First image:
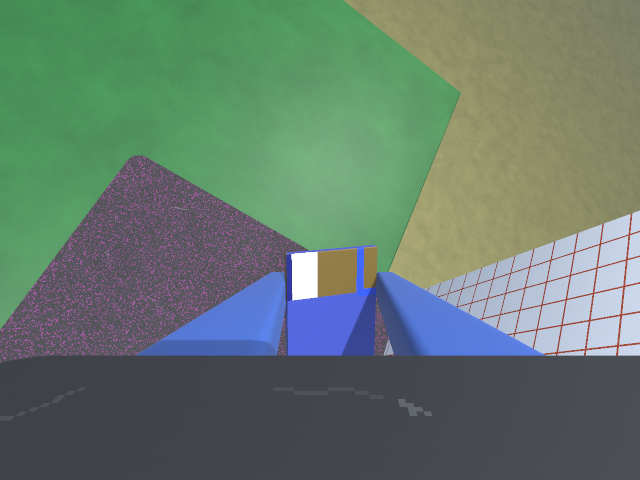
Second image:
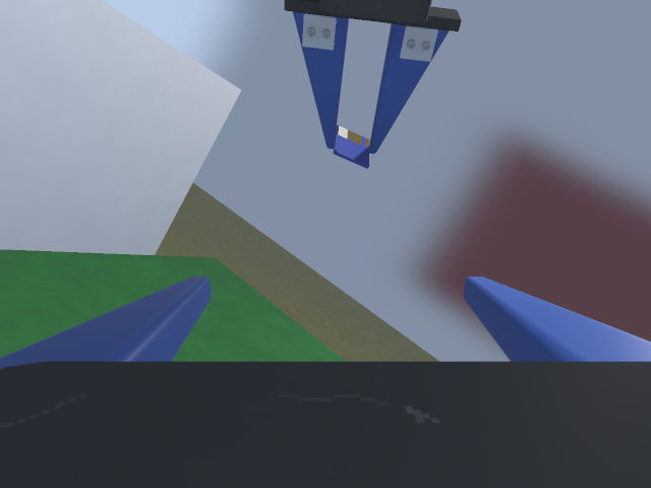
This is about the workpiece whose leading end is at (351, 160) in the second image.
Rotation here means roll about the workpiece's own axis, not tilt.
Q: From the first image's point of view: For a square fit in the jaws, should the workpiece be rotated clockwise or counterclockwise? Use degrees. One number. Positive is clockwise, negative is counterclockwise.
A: 19
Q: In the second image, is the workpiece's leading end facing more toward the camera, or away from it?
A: Toward
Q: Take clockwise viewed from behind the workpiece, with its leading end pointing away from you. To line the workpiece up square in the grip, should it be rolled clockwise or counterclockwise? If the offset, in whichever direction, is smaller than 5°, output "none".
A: Clockwise
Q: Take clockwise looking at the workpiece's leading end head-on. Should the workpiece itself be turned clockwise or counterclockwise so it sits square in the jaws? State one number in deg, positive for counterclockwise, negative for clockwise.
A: 19
